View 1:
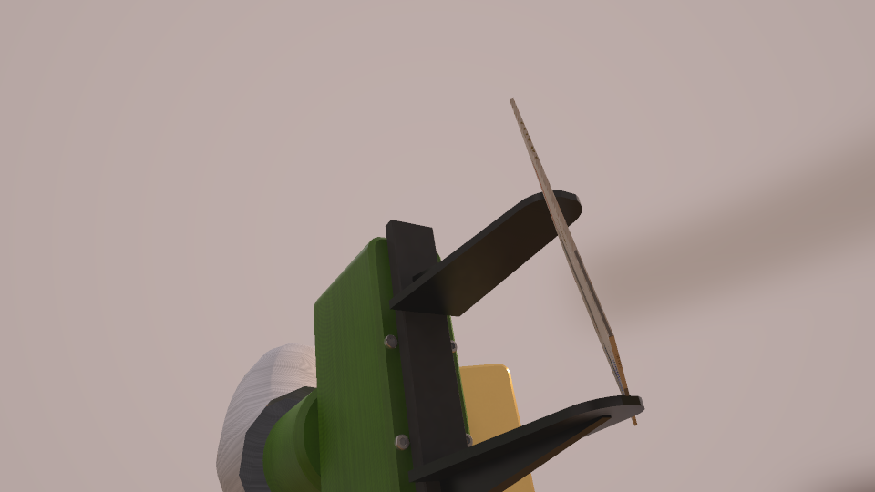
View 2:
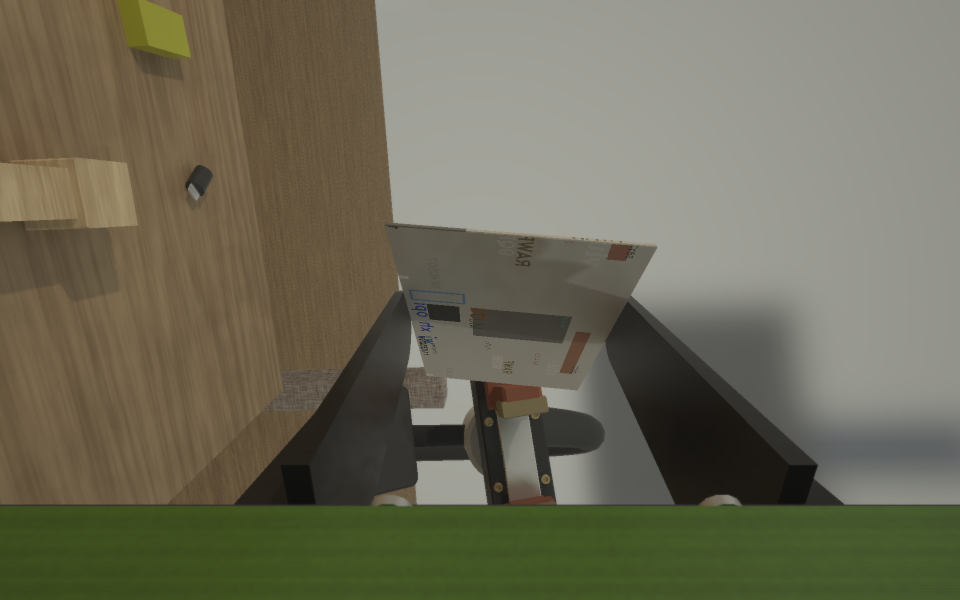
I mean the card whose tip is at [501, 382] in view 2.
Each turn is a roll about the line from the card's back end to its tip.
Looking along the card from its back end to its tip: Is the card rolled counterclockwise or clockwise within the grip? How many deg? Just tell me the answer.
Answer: 6° clockwise
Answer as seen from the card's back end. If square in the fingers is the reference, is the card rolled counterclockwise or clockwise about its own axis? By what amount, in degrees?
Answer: 6° clockwise
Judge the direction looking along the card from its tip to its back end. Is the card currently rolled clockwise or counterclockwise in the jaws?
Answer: counterclockwise
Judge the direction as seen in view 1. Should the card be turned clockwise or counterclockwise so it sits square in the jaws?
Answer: clockwise
